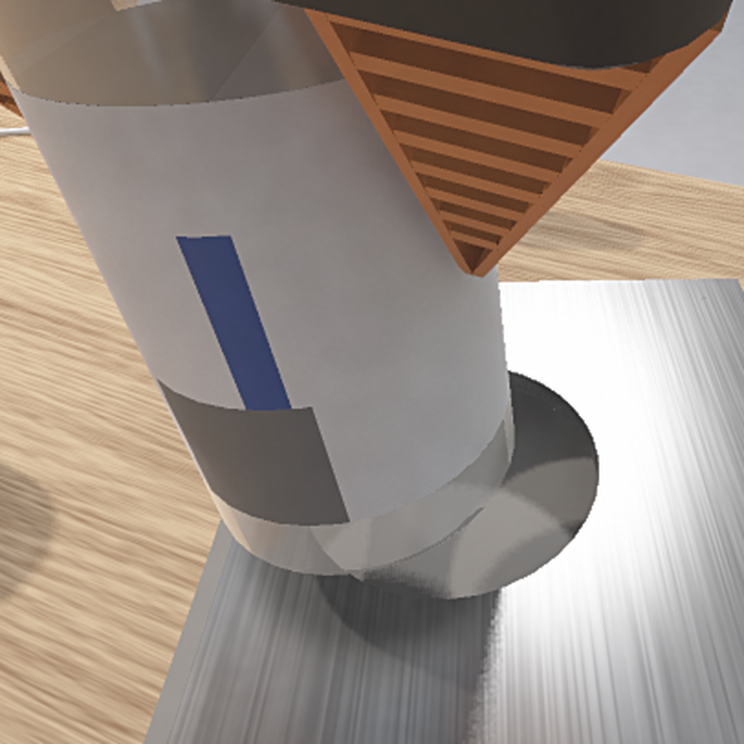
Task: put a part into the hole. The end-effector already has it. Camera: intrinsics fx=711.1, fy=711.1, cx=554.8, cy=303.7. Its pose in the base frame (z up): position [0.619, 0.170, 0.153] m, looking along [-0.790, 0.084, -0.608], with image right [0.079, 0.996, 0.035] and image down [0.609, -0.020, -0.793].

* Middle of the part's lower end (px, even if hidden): x=372, y=454
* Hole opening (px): x=454, y=462
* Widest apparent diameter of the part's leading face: 277 px
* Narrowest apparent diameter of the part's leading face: 189 px
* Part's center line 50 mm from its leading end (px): x=299, y=190
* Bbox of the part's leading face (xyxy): [235, 368, 503, 570]
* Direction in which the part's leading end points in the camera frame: [0.04, 0.81, 0.59]
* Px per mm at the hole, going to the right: 5.4
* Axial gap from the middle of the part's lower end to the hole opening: 10.1 mm
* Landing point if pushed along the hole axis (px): x=379, y=491
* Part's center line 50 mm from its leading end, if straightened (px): x=325, y=195
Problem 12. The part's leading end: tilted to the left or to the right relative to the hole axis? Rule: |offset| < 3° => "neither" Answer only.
Right
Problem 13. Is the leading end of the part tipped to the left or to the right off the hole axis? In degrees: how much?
Right, 4°
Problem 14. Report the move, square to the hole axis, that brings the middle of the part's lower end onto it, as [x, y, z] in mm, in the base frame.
[-6.1, 13.2, 0.0]
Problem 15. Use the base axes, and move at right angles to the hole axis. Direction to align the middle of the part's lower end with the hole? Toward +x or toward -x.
-x
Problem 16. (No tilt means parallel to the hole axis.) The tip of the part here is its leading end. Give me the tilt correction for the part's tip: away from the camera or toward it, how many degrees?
Away from the camera, 3°
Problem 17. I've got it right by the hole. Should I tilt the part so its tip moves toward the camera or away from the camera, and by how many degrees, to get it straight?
Tip away from the camera, 3°
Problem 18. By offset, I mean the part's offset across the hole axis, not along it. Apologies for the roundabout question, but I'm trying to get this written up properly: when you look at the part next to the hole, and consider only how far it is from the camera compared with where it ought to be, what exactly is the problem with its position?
It's too close to the camera
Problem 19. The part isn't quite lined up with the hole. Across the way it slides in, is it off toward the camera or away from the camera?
toward
